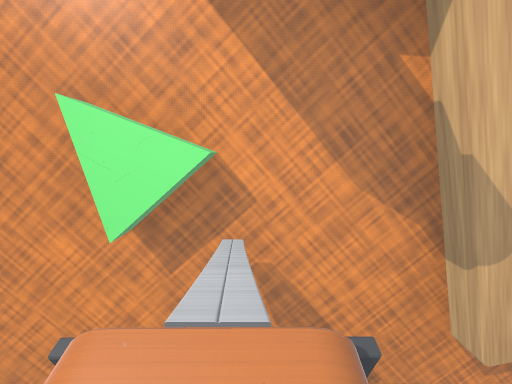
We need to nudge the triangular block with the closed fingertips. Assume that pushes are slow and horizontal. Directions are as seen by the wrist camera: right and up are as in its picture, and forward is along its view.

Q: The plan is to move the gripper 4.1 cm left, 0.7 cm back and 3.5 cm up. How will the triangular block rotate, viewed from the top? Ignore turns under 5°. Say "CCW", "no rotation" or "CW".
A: no rotation

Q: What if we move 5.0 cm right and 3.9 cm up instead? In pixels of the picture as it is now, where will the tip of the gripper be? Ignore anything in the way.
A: [324, 173]

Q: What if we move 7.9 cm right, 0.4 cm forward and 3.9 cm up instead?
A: [373, 174]
